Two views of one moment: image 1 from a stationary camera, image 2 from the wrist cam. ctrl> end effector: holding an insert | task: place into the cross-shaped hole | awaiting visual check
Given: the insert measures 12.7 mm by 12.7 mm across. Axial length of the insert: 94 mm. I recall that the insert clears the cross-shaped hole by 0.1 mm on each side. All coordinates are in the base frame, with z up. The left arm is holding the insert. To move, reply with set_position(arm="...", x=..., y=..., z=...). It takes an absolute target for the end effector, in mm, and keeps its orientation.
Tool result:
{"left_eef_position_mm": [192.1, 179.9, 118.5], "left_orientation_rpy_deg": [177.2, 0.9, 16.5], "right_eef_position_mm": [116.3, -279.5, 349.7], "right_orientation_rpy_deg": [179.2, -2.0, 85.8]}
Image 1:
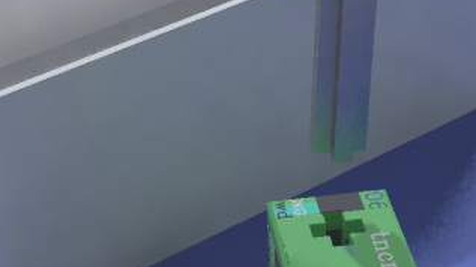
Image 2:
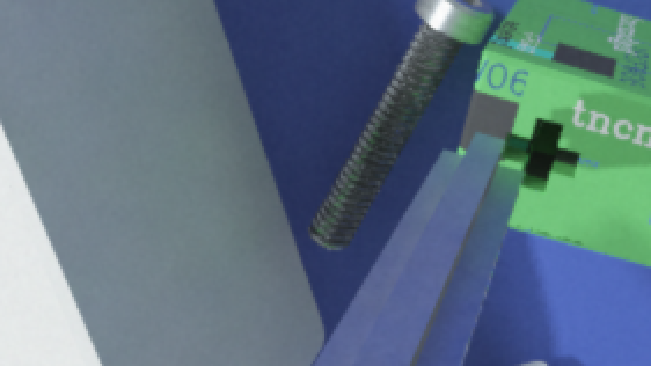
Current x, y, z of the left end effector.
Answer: [192.1, 179.9, 118.5]
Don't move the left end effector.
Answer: set_position(arm="left", x=192.1, y=179.9, z=118.5)
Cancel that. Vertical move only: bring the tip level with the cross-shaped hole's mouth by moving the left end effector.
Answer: set_position(arm="left", x=192.1, y=179.9, z=100.0)
